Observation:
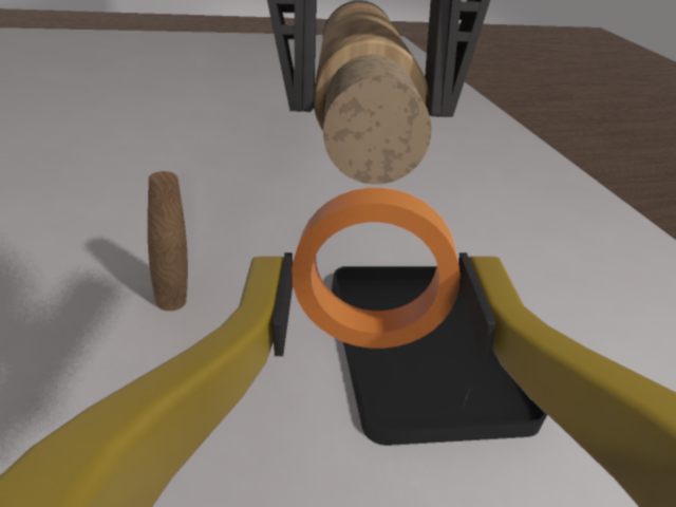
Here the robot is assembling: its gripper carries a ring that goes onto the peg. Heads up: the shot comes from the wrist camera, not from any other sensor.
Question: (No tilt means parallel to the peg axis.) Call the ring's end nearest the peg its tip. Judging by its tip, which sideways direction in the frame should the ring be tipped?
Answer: Left
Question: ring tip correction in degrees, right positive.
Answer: -5
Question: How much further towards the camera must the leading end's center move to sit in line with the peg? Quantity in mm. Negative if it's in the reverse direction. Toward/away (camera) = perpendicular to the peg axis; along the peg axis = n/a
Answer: 21.6
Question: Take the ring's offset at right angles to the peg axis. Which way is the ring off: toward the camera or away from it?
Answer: Away from the camera, 21.6 mm.
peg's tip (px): (377, 133)
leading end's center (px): (376, 260)
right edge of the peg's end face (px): (431, 125)
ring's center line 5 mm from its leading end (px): (375, 273)
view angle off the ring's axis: 29°
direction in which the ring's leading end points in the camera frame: [0.09, -0.47, 0.88]
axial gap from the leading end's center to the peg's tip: 12.0 mm
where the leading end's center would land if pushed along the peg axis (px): (373, 233)
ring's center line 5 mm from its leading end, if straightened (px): (377, 273)
